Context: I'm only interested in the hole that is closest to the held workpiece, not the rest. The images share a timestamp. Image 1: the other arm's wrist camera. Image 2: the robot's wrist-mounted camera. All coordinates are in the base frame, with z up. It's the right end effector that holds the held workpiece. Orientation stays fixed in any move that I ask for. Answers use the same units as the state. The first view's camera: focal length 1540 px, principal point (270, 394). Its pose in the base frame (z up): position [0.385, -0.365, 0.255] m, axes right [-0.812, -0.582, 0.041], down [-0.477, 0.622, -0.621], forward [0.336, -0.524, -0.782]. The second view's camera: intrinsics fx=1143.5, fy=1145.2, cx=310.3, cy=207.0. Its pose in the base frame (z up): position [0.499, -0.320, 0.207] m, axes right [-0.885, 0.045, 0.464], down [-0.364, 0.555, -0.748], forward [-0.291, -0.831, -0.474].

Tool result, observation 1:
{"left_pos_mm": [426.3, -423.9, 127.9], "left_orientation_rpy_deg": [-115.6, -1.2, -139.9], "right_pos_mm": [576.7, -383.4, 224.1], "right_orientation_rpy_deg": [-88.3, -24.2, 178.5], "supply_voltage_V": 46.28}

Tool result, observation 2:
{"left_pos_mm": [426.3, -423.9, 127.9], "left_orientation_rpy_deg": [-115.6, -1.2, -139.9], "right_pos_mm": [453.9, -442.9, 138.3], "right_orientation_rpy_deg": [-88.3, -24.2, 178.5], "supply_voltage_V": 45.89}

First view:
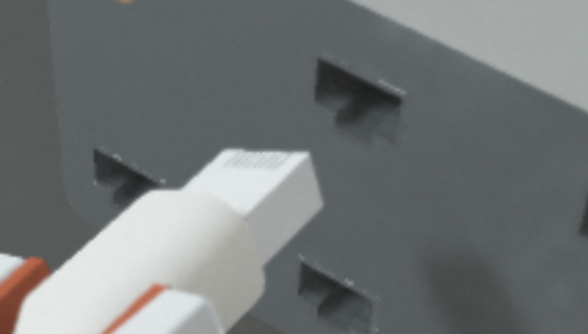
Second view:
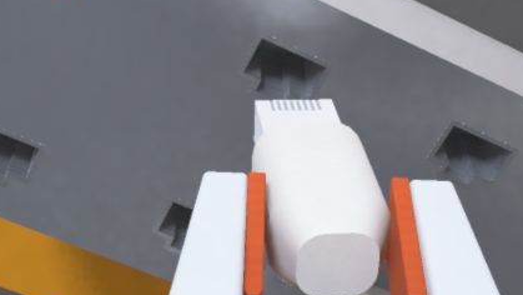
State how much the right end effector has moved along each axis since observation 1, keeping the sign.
[-122.8, -59.5, -85.8]

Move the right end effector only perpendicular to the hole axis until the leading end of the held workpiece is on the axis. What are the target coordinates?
[454.3, -442.9, 137.5]

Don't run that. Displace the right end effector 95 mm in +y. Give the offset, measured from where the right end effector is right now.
[0.0, 95.0, 0.0]
